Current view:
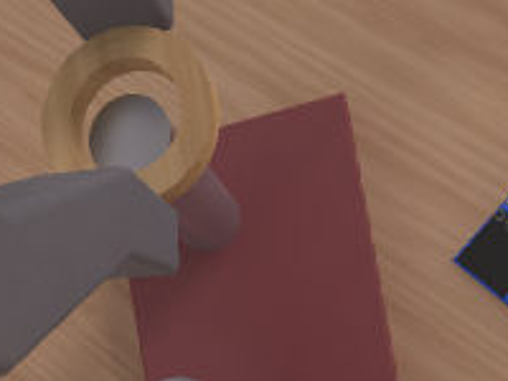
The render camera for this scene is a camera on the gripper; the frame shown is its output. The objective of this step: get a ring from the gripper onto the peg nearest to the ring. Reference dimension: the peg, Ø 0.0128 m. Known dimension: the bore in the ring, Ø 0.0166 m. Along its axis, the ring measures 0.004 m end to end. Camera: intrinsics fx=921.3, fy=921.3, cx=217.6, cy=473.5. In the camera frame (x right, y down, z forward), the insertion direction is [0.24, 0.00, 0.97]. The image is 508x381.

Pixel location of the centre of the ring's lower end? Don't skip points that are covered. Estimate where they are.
(135, 127)
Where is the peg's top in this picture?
(129, 137)
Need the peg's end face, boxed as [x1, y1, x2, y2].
[89, 94, 170, 179]
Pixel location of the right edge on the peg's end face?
(170, 133)
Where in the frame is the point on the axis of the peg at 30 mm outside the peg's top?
(42, 47)
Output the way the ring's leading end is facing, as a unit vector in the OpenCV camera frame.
[0.24, 0.02, 0.97]
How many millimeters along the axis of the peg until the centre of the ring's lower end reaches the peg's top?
2.6 mm
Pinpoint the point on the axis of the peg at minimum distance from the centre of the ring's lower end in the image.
(123, 130)
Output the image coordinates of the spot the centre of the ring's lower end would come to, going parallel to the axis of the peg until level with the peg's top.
(141, 134)
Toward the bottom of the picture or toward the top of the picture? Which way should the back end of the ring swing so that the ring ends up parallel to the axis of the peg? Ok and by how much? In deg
Down, 2°
